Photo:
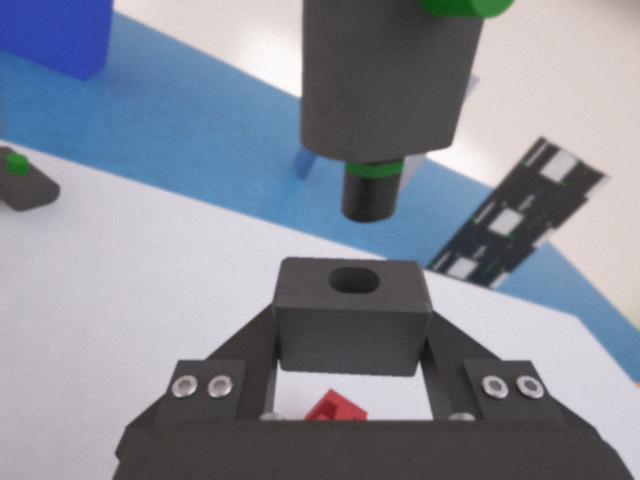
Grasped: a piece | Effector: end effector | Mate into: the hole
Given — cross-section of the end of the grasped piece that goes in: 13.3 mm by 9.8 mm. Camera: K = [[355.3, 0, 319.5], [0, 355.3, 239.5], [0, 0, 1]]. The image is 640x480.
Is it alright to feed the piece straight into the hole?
Not yet. Tilt the piece's back end 3 degrees to the left and 3 degrees toward the viewer, pivoting on its leading end. Roll it 32 degrees clockwise, as seen from its back end. Shift the piece 2.0 mm to the left. Then guide it straight in.
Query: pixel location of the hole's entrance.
(353, 279)
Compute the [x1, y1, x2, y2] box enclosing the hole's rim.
[328, 267, 380, 293]
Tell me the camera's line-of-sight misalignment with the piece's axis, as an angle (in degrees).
62
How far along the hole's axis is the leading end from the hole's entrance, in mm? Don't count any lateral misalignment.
21.3 mm
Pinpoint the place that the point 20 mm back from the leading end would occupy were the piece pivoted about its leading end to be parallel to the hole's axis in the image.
(375, 126)
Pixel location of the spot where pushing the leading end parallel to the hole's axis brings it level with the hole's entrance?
(361, 279)
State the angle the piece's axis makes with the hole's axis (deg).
4
